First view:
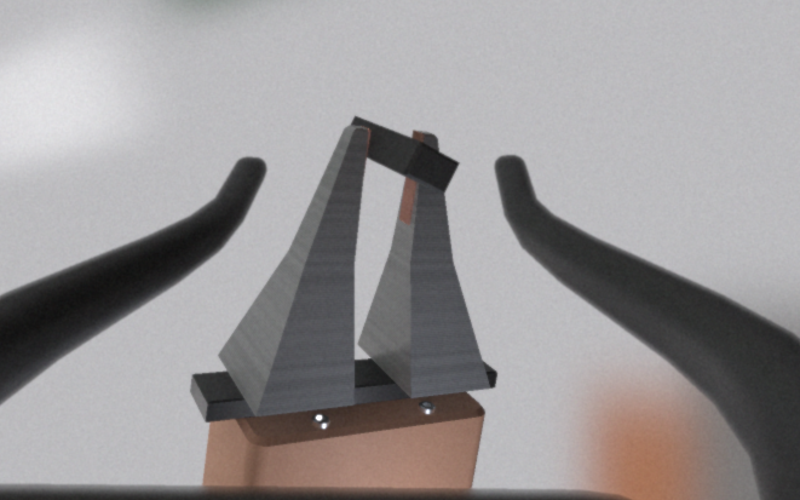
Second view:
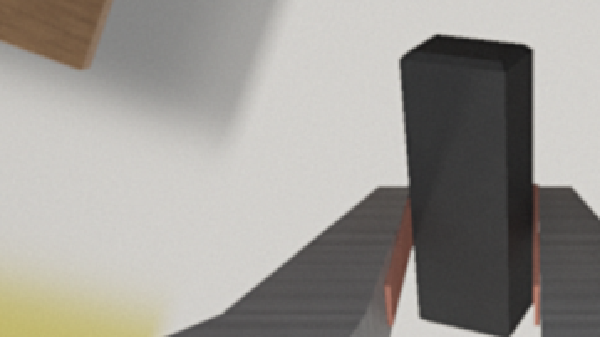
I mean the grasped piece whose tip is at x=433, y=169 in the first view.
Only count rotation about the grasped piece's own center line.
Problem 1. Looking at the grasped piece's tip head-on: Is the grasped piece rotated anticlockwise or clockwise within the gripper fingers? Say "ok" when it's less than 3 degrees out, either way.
Clockwise

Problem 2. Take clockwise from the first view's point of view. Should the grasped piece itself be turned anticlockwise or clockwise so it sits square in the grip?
Anticlockwise
